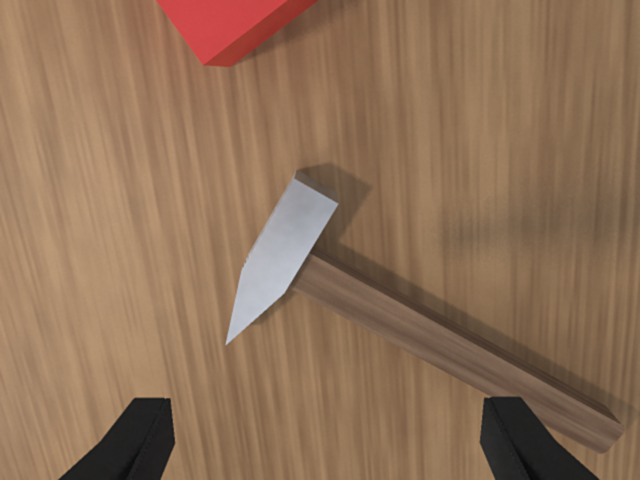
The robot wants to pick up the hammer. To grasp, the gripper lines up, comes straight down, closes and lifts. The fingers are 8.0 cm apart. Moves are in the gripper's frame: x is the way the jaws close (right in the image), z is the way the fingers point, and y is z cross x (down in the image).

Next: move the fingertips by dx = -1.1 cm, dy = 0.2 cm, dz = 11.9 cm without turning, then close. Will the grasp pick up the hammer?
Yes

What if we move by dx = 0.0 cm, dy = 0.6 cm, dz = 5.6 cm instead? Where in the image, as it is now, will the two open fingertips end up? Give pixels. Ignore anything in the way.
[217, 339] and [436, 338]

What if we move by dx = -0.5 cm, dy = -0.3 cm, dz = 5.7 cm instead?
[201, 315] and [423, 314]

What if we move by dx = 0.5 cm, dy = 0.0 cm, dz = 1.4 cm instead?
[204, 389] and [485, 389]

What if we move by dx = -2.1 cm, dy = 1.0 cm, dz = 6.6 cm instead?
[167, 336] and [375, 335]
